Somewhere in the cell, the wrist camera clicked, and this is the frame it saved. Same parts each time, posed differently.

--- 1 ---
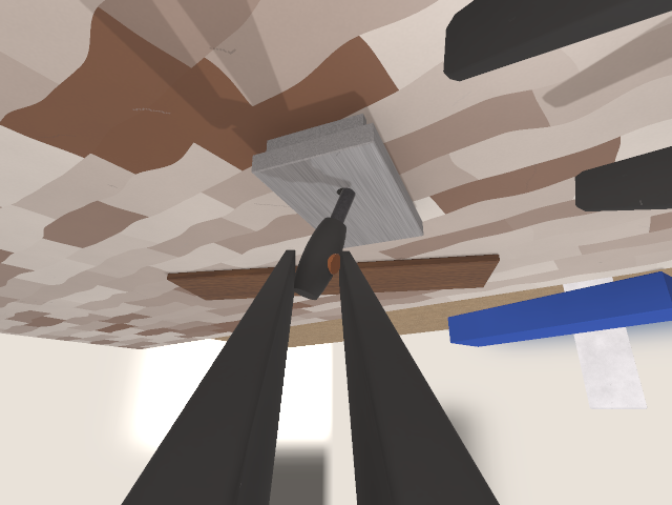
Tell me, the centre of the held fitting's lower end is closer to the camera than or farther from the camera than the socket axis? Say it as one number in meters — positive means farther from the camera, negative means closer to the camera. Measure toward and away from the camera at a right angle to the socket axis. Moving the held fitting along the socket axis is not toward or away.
-0.0036

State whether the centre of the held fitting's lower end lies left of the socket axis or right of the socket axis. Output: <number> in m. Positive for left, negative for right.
-0.0015

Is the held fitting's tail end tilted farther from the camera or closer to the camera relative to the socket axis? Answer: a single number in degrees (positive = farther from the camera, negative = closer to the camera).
-1

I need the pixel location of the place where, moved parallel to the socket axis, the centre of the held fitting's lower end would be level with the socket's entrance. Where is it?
(349,186)

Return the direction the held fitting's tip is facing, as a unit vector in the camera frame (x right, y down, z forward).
[0.36, -0.86, 0.35]

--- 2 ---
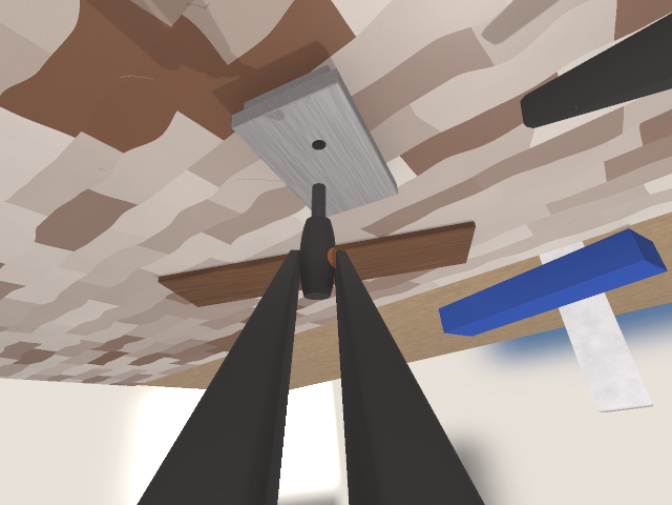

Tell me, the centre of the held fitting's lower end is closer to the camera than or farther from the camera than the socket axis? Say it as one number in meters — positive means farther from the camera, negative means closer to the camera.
-0.0058

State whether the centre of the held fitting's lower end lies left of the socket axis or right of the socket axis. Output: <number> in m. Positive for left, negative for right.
0.0014

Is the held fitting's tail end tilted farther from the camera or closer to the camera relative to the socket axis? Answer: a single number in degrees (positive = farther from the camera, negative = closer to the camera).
5

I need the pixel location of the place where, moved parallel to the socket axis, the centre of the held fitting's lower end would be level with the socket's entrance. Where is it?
(313,133)

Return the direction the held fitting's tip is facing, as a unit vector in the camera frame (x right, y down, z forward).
[0.00, -0.93, 0.37]

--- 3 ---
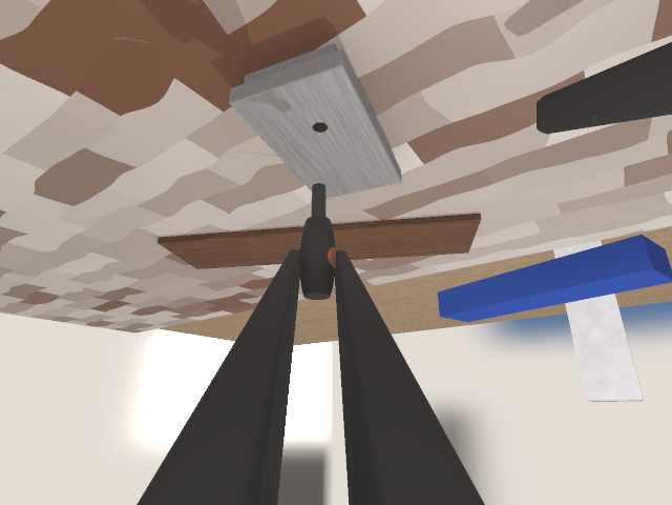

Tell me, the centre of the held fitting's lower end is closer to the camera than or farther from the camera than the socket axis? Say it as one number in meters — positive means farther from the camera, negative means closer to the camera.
0.0000

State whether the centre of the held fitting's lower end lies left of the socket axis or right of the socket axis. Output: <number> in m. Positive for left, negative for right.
0.0000

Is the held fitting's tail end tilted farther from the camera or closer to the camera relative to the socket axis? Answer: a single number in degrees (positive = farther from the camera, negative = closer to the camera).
0

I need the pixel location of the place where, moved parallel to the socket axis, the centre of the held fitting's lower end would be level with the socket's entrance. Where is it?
(320,127)

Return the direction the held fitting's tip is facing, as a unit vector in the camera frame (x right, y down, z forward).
[0.00, -0.93, 0.37]

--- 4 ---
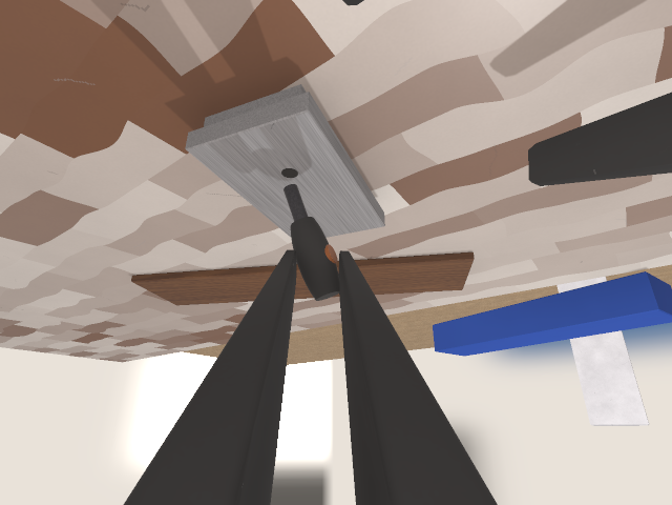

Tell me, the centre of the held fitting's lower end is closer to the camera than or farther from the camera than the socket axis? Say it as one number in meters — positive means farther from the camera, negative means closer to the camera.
0.0032

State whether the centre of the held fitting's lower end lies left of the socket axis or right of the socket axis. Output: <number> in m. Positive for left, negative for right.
-0.0004

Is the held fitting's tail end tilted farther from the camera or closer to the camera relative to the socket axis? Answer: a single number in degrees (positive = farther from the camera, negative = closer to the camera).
5

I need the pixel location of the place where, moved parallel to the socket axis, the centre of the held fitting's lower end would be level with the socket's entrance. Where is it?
(290,179)

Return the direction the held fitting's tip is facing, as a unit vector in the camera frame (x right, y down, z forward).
[-0.33, -0.91, 0.25]

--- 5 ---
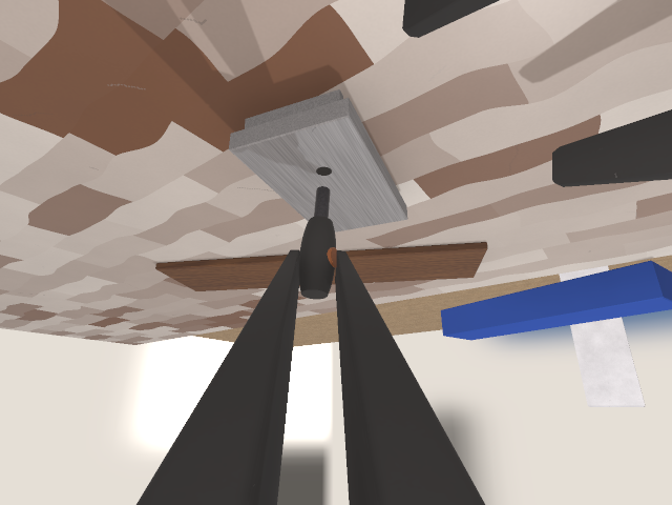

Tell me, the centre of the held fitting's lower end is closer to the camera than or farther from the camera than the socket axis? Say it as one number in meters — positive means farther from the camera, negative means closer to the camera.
0.0018

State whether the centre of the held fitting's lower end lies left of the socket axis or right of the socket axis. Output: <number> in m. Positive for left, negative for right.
0.0001

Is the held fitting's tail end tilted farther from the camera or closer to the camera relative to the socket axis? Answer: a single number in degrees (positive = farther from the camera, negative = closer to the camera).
-5

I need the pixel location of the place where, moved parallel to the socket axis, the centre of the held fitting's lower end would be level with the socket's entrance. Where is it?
(323,174)

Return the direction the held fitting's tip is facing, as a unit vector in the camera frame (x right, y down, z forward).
[0.06, -0.89, 0.45]

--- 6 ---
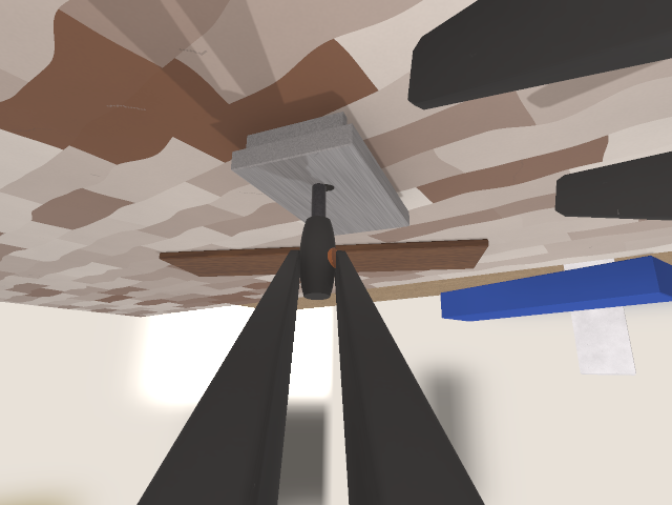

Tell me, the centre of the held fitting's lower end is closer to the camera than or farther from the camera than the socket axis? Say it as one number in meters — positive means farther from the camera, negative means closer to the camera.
-0.0022

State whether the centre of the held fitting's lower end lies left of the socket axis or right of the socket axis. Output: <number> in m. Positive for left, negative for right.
0.0025

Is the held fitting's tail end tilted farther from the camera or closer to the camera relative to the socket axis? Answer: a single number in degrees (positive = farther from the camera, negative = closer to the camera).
-5

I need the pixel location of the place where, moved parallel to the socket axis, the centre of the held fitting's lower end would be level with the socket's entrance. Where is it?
(319,184)

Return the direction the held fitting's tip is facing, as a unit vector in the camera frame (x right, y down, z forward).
[0.00, -0.93, 0.37]

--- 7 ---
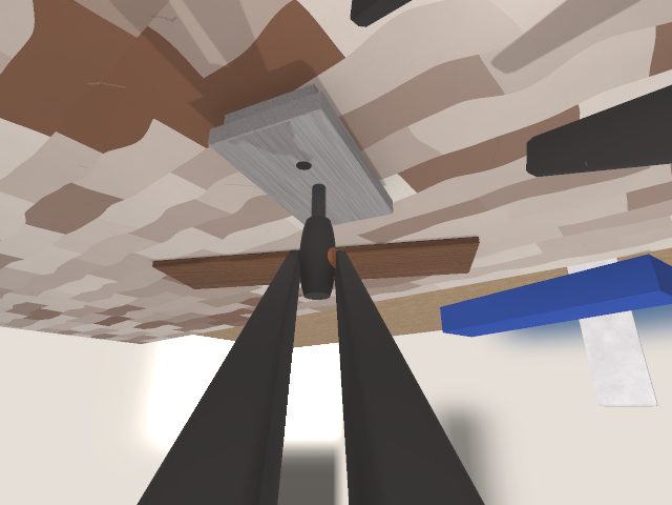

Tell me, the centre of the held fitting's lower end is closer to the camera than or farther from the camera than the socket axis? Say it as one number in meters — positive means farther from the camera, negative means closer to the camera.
-0.0012

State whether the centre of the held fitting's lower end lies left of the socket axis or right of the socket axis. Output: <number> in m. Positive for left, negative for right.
-0.0052

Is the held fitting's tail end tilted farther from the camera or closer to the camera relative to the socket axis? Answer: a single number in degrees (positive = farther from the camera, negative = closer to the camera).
-1

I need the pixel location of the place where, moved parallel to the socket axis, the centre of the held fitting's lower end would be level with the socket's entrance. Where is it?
(319,164)

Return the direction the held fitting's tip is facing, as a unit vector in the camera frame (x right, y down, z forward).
[0.00, -0.92, 0.38]

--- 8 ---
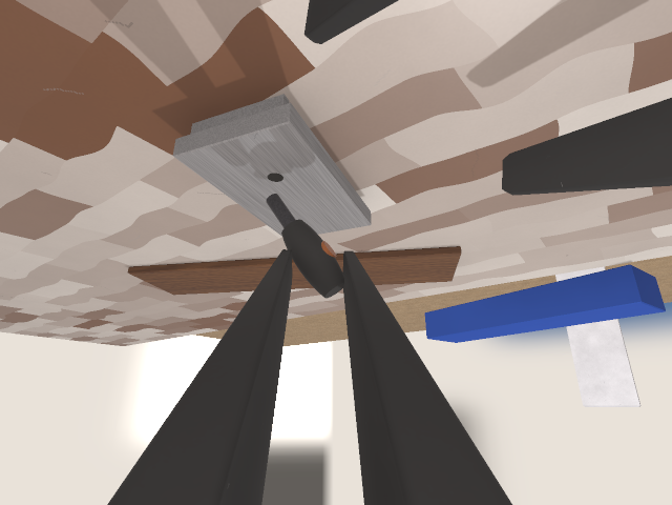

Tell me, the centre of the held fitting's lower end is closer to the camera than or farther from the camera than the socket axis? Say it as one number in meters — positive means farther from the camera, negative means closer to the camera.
0.0016

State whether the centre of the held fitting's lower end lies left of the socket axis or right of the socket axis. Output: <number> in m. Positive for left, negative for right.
0.0006

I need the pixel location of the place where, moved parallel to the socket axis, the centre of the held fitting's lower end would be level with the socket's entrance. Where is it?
(273,180)

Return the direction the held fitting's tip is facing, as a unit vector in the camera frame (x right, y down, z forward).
[-0.56, -0.77, 0.30]
